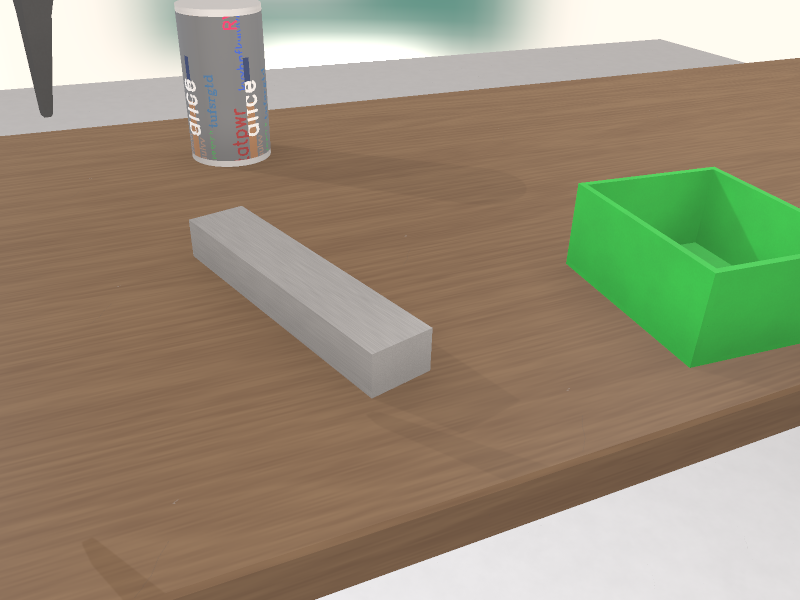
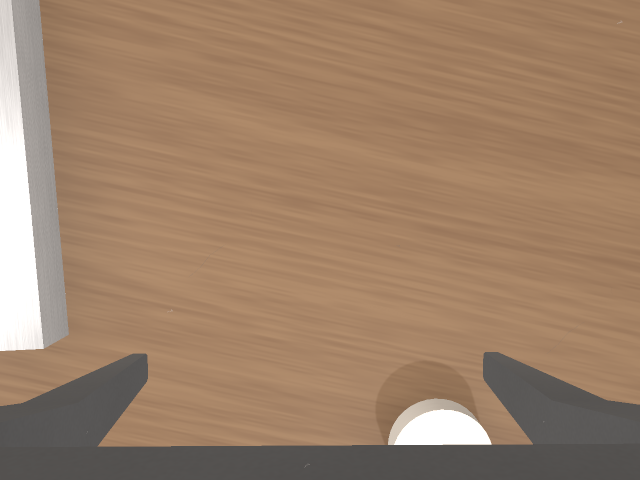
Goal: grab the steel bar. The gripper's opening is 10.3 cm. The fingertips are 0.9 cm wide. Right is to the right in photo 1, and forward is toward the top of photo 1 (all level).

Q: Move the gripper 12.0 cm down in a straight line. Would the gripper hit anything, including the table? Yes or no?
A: Yes
